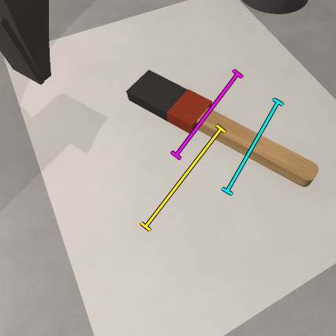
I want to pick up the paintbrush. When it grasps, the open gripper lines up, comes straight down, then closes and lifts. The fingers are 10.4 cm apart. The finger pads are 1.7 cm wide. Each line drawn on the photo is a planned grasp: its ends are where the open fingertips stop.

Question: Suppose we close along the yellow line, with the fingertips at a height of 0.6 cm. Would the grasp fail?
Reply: Yes
